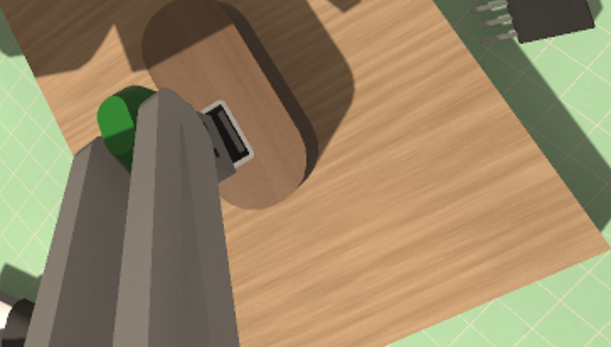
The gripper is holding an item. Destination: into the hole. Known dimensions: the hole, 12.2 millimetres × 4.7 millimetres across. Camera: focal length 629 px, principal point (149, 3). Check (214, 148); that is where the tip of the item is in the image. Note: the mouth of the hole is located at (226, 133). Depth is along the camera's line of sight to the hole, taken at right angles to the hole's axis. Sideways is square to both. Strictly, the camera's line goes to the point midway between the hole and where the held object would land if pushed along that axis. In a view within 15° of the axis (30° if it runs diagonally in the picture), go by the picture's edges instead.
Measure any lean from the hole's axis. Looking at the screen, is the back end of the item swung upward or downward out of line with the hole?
upward

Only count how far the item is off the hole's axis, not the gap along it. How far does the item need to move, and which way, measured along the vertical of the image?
2 mm toward the top

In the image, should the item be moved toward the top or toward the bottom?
Top

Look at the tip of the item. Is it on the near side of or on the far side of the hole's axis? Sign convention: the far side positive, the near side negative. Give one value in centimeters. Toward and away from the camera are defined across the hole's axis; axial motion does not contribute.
-0.3

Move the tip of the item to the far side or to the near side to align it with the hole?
Far side

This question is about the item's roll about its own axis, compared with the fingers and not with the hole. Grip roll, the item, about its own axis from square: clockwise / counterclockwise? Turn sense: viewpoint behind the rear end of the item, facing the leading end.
Clockwise

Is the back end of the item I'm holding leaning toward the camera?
No.

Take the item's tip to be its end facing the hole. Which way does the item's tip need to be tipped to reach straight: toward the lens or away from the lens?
Away from the lens, by 2.8°.
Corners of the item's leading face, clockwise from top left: (192, 126), (211, 115), (237, 172), (217, 184)
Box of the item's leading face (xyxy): [192, 115, 237, 184]
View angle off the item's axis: 27.2°
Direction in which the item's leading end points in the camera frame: [0.53, 0.29, 0.79]
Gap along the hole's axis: 1.8 cm
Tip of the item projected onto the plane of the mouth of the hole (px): (240, 137)
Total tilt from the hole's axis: 16.0°
